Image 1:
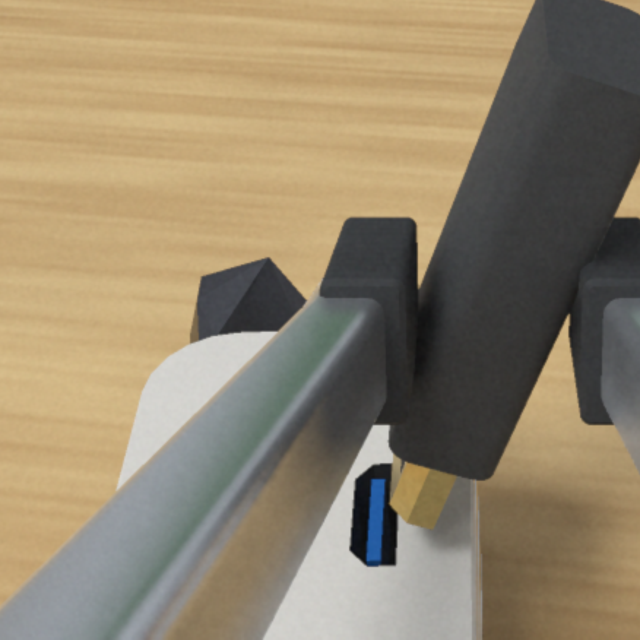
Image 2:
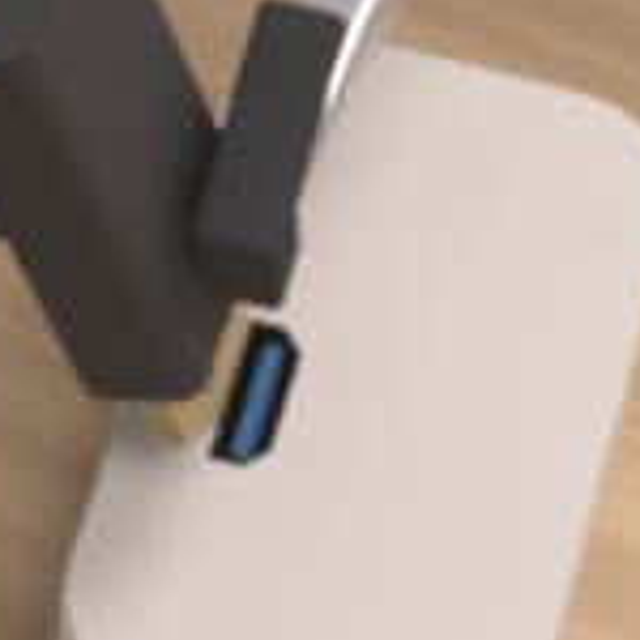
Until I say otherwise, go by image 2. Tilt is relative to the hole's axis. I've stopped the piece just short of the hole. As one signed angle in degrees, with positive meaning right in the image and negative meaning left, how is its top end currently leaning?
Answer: -21.9°

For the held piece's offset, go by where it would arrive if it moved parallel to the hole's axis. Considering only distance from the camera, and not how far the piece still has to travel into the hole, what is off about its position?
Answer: It is too close to the camera

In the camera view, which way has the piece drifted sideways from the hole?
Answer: To the left
